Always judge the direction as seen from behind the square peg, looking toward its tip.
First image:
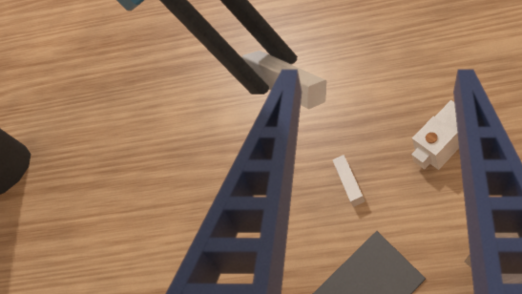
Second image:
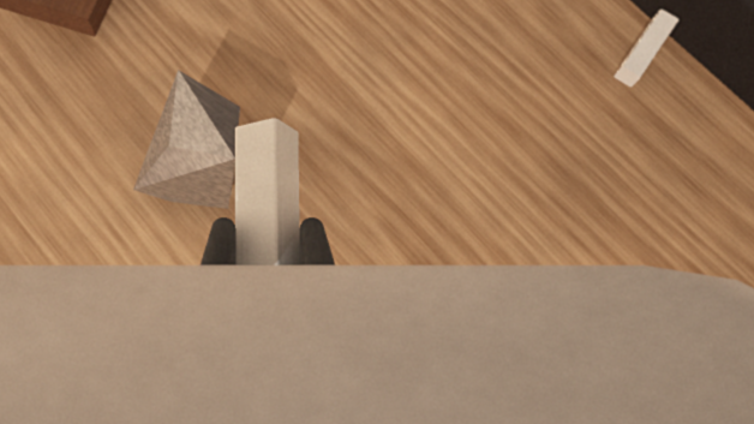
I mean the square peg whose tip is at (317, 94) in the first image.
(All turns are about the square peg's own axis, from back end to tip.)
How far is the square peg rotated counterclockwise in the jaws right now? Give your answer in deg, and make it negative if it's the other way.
31
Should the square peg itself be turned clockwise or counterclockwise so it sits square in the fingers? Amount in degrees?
clockwise, 31°
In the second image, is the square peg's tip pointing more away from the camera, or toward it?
away
